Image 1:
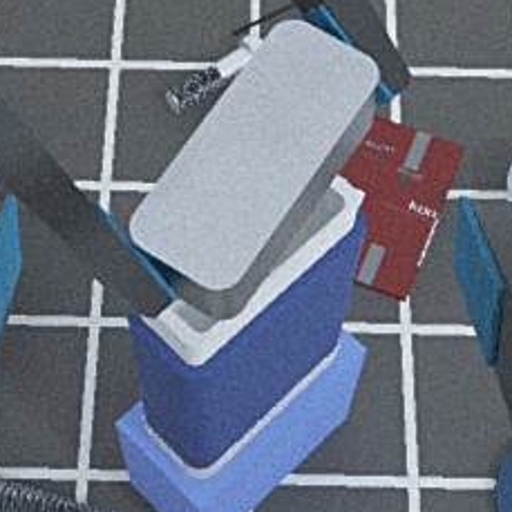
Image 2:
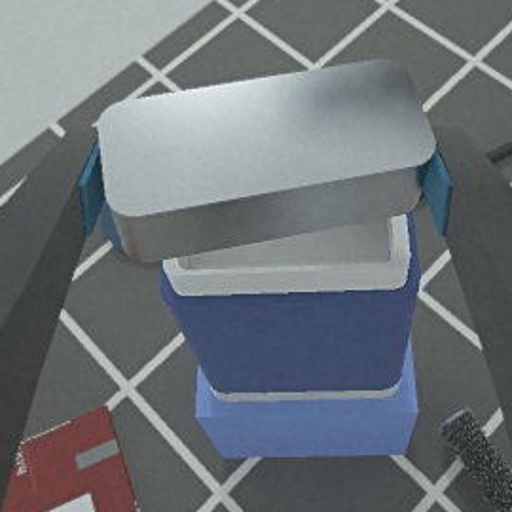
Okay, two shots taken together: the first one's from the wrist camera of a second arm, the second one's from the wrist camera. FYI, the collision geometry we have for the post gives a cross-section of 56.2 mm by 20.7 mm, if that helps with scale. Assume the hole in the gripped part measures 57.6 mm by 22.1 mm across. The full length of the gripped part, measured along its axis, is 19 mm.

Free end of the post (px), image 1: [250, 243]
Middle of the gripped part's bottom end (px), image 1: [258, 188]
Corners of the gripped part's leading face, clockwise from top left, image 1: [285, 58], [381, 111], [229, 330], [130, 268]
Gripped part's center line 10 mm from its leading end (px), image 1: [258, 168]
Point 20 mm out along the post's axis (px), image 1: [252, 202]
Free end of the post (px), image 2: [284, 230]
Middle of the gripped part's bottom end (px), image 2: [265, 185]
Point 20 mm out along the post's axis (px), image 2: [278, 188]
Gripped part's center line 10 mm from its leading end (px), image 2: [265, 159]
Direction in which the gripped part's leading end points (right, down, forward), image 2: [0.00, 0.54, 0.84]
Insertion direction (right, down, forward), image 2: [0.09, 0.52, 0.85]
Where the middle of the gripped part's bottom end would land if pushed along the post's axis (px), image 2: [274, 232]
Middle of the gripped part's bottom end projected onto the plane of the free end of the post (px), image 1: [256, 235]

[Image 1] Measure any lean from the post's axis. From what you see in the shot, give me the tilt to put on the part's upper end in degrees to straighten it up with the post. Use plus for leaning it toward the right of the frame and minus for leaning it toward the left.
2.5°

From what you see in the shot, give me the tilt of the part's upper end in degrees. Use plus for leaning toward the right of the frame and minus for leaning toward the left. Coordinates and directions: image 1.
-2.5°

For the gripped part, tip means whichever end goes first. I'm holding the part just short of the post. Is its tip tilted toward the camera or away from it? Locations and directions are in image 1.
Away from the camera.

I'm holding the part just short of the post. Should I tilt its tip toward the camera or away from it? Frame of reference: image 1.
Toward the camera.

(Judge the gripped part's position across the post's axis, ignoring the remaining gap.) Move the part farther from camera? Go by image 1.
No

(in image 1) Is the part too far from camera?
Yes

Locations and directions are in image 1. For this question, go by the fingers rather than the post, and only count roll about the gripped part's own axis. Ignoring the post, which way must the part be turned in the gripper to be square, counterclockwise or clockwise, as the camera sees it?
It must be turned clockwise in the gripper.

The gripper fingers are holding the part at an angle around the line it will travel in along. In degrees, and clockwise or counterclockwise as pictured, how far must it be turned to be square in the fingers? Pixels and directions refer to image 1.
11.8 degrees, clockwise

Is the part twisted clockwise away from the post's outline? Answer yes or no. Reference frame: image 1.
No

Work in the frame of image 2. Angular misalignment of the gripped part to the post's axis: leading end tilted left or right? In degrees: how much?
5.1° left

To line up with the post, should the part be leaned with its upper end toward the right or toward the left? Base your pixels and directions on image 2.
Its upper end should be leaned toward the left.

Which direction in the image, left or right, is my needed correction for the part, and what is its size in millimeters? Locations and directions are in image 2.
Right, 2.5 mm
